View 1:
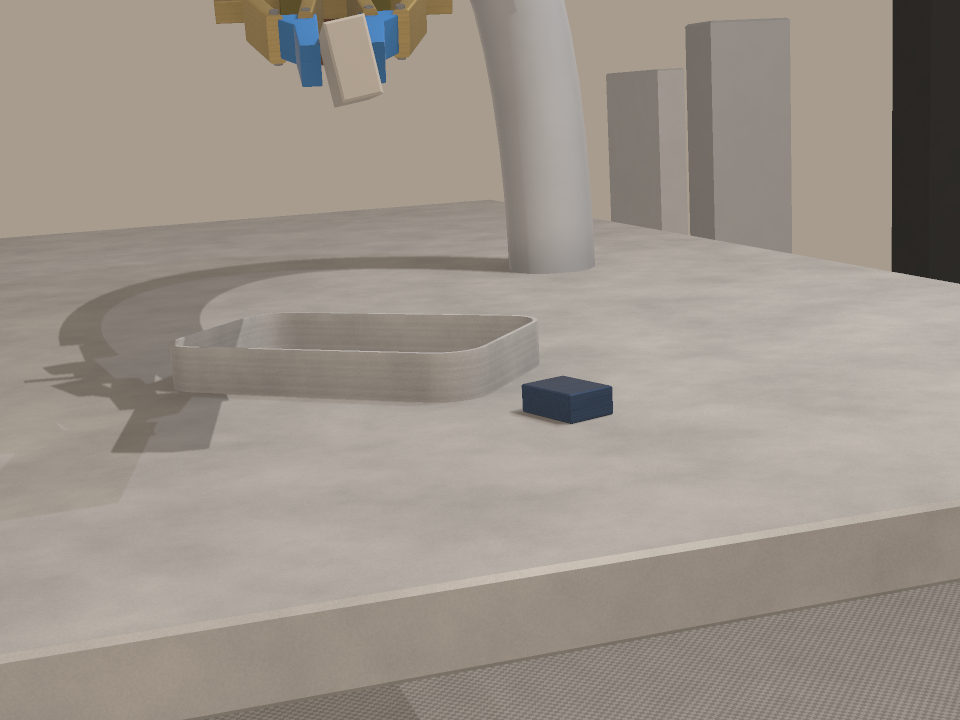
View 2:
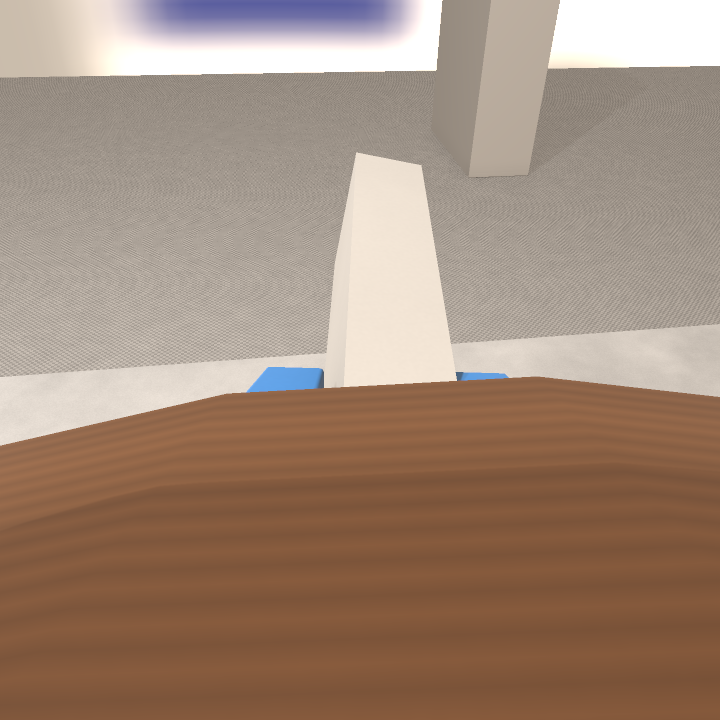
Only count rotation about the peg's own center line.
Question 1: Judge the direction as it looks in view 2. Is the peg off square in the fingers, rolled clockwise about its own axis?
yes

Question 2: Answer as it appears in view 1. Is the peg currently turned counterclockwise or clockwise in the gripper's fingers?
counterclockwise

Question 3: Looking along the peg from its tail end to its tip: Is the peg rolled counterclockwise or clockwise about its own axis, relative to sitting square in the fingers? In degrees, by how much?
10 degrees clockwise
